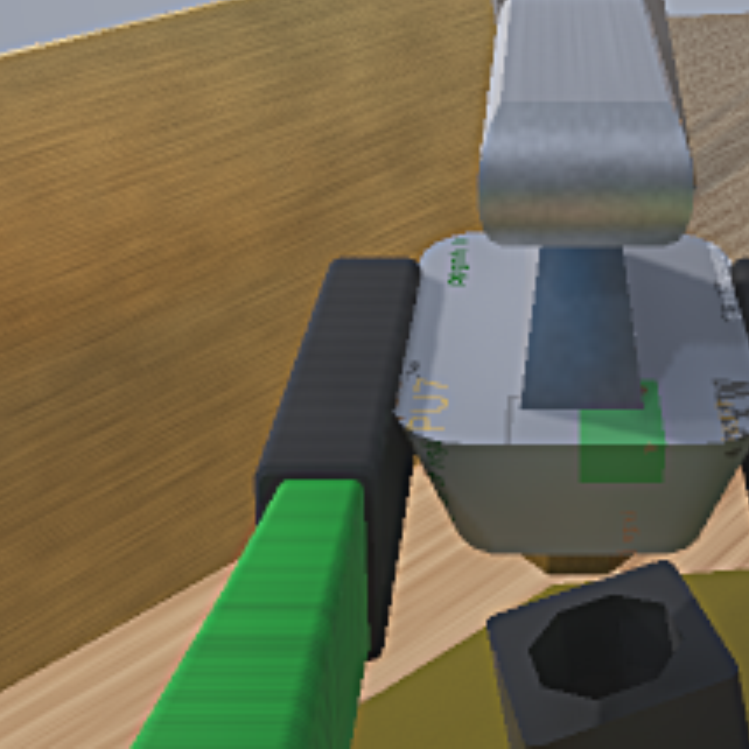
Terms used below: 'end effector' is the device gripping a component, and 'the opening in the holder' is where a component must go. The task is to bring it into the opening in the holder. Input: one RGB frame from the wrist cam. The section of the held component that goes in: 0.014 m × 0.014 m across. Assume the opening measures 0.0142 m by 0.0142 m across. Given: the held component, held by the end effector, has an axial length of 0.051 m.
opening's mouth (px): (605,643)
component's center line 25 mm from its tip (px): (577,297)
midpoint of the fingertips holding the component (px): (575,334)
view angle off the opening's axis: 57 deg
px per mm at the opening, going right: 10.4
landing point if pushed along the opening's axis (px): (593,617)
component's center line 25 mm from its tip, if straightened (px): (531,284)
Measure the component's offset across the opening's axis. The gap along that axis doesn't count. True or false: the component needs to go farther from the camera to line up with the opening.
False
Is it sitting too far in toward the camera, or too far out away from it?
Too far out away from it
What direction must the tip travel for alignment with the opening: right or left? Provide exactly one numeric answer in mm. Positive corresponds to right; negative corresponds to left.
0.7
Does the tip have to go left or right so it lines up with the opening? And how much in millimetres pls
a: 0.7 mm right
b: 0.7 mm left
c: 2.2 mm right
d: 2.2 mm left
a
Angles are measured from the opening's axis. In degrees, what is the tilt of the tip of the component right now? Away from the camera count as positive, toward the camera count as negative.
+10°
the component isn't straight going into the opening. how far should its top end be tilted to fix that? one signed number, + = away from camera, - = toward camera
+10°
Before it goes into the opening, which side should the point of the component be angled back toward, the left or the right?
It should be angled back toward the right.
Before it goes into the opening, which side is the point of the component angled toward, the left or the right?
It's angled toward the left.
